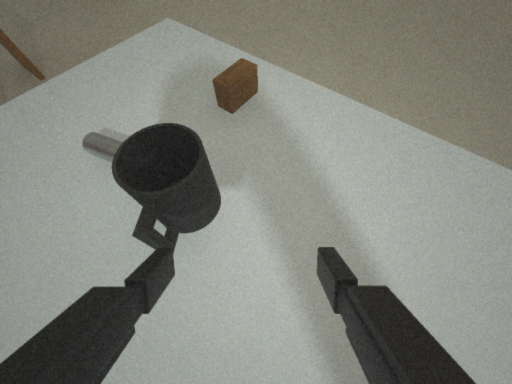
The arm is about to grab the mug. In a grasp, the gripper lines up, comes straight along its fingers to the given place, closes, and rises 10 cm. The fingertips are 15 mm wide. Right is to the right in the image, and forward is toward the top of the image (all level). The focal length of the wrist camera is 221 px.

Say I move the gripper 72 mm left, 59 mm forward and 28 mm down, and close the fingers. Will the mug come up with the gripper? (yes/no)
yes
